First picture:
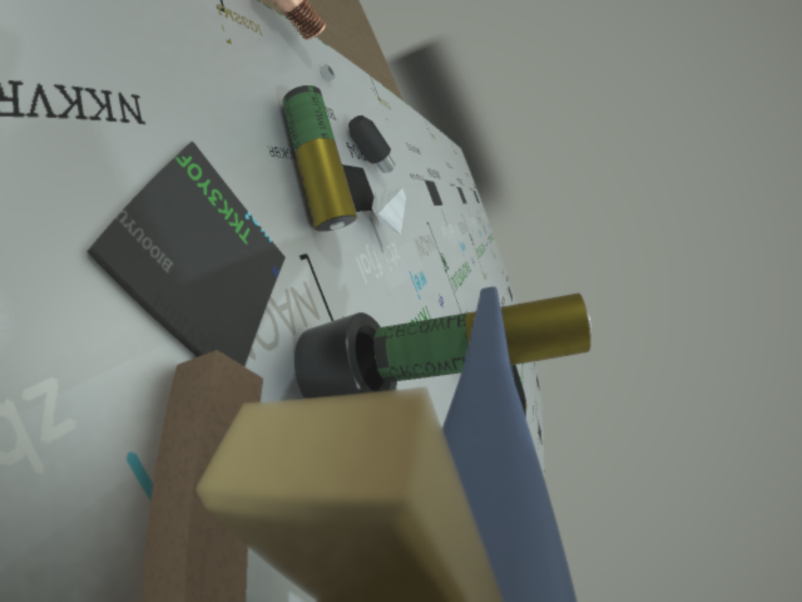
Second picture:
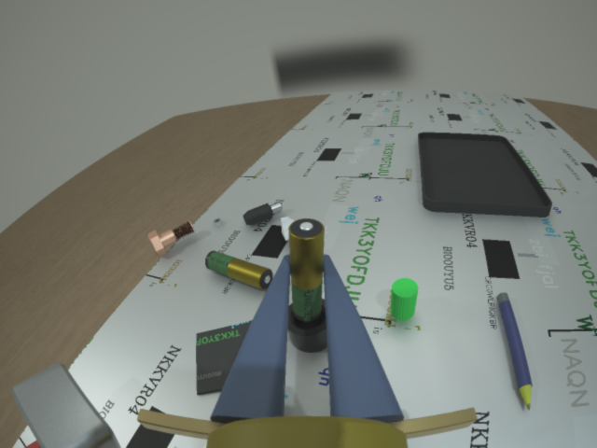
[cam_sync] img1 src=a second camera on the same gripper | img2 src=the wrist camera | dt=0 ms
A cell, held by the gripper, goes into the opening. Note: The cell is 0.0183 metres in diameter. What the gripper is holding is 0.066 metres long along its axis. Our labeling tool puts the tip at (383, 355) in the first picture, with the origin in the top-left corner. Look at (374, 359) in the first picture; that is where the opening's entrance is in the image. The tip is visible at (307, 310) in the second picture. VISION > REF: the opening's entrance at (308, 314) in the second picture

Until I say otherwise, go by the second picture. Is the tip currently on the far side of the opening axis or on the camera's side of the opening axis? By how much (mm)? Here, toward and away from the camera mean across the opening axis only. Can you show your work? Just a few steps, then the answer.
The second picture: tip at (307, 310), opening at (308, 314)
The first picture: tip at (383, 355), opening at (374, 359)
Let g be the gap along the axis, d the offset away from the second picture's camera, and s the offset to the right in the second picture
s ≈ -0.2 mm
In the second picture it looks 2.8 mm out along the axis: 0.63 g + 0.77 d = 2.8
In the first picture it looks 3.3 mm out along the axis: 0.9 g + 0.31 d + 0.31 s = 3.3
Solving: g = 3.5 mm, d = 0.8 mm
So: far side, 0.8 mm
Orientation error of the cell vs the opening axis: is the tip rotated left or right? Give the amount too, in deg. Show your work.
Tip at (307, 310)
50 mm back along its center line: (306, 250)
If it were straight, that would be at (292, 251)
The difference has a component of 13.6 px right
At about 1.87 px/mm, that's 13.6 / 1.87 = 7.3 mm
Its tail end leans asin(7.3 / 50) = 8° that way, so its tip points left
So: left, 8 degrees
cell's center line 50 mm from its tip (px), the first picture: (537, 330)
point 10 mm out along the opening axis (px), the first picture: (401, 352)
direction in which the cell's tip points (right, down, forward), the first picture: [-0.95, 0.17, 0.28]
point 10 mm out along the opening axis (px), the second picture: (306, 305)
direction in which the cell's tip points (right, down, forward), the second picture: [0.02, 0.83, 0.56]
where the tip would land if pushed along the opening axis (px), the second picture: (307, 313)
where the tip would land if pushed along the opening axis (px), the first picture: (374, 357)
